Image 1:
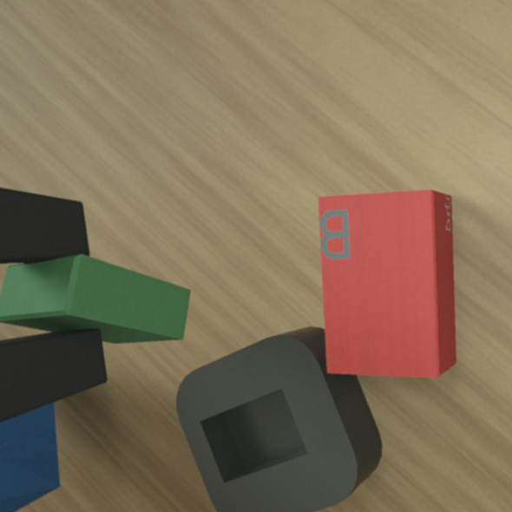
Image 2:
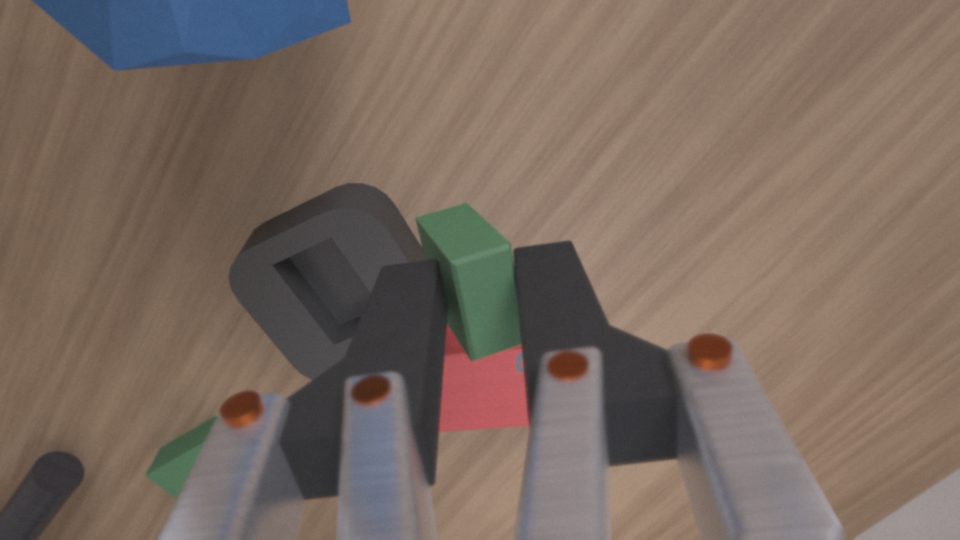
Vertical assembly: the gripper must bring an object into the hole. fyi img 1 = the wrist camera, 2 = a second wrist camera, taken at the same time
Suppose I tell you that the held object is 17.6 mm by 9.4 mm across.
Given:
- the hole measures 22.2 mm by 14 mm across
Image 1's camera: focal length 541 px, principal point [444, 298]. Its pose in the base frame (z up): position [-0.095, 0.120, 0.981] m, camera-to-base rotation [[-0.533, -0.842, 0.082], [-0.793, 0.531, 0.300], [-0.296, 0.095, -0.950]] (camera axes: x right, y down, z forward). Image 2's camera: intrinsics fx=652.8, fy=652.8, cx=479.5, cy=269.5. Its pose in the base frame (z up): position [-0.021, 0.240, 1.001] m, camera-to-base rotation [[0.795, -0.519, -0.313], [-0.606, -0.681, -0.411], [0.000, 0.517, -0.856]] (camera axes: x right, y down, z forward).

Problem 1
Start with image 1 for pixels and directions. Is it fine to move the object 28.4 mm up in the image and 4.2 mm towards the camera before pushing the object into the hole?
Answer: Not yet. That move goes the wrong way. Tilt the object's tail end 21° down in the image, pivoting on its leading end. Roll it 18° counterclockwise, as seen from its tail end. Shift the object 28.4 mm down in the image and 4.2 mm towards the camera. Then slide it straight in.
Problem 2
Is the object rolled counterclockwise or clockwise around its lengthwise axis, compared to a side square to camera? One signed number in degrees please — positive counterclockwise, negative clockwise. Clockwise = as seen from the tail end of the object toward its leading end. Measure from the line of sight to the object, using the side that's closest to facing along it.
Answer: +13
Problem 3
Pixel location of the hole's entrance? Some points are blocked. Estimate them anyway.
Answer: [252, 437]
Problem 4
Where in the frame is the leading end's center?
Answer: [154, 317]
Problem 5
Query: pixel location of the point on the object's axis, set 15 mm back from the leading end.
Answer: [77, 298]
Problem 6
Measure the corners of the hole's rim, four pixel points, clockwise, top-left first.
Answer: [199, 421], [281, 388], [308, 453], [224, 483]
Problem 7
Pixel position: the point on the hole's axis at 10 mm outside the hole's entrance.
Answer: [218, 455]
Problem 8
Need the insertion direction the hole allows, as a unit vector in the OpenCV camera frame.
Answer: [0.30, -0.10, 0.95]
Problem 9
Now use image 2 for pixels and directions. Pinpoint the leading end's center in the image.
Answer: [450, 254]
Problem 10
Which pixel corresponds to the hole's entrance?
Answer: [332, 293]
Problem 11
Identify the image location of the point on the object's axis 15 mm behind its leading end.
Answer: [477, 287]
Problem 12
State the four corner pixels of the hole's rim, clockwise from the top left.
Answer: [272, 265], [331, 237], [390, 320], [333, 344]
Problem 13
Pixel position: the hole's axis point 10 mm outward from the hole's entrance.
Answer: [322, 322]
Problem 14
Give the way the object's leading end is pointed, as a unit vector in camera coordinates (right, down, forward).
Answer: [-0.33, -0.37, 0.87]
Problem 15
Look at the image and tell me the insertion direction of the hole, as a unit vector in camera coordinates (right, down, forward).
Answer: [0.00, -0.52, 0.86]
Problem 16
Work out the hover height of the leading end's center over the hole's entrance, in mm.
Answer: 9.9
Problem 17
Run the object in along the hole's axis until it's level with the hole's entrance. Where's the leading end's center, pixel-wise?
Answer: [452, 228]
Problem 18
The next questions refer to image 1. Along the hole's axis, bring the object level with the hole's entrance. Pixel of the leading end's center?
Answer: [193, 311]
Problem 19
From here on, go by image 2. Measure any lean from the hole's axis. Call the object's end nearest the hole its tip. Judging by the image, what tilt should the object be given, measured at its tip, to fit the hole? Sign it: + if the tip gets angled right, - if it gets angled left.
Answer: 16°
